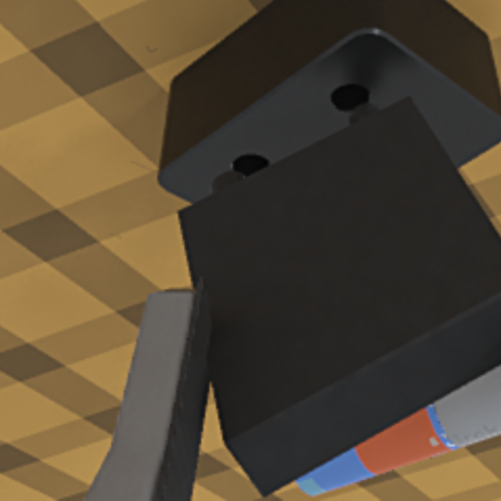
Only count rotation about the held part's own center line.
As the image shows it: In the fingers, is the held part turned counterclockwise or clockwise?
Counterclockwise
